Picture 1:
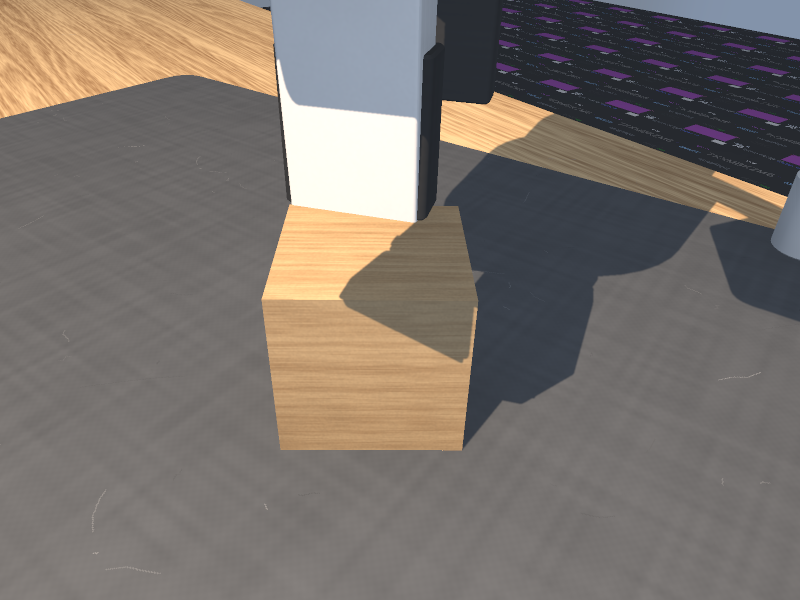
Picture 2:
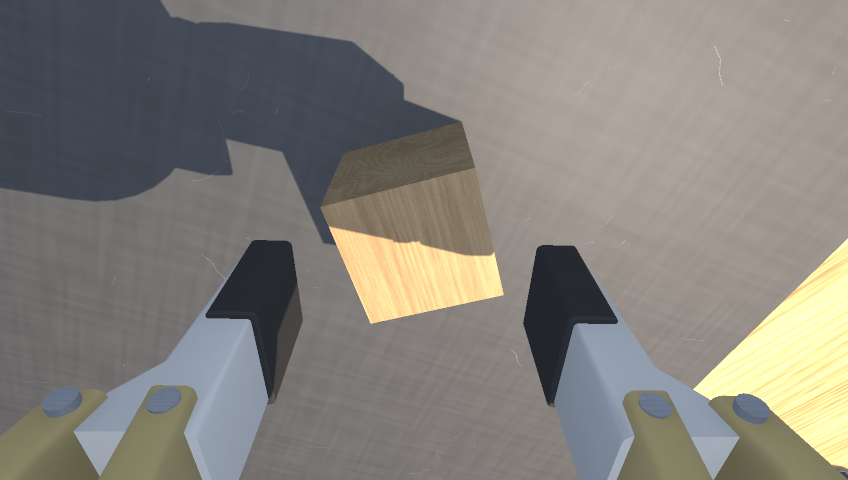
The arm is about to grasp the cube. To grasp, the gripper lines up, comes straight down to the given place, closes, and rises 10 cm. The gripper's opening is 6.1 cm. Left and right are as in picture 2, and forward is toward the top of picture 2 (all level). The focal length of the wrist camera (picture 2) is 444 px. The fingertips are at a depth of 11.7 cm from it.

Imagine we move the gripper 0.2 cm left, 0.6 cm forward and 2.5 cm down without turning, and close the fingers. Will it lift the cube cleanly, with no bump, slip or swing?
No.
